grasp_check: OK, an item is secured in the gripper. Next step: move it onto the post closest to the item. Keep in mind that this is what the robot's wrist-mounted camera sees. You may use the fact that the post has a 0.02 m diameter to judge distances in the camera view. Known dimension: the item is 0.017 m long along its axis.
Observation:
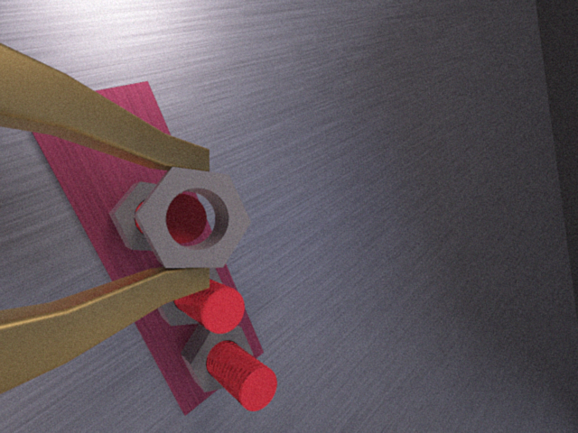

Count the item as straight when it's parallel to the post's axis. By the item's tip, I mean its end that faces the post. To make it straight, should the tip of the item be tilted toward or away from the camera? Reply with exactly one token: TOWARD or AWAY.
TOWARD
